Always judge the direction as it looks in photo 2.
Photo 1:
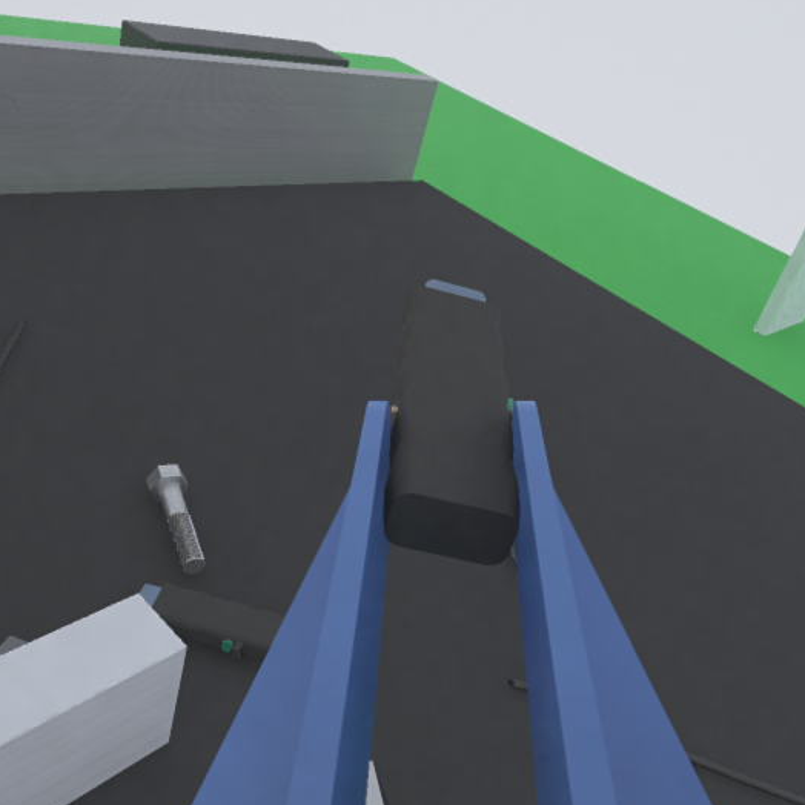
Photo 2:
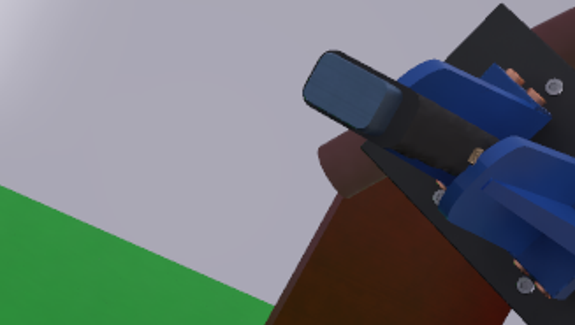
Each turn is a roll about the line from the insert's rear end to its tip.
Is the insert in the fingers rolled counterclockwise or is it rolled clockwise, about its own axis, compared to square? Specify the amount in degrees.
16° counterclockwise
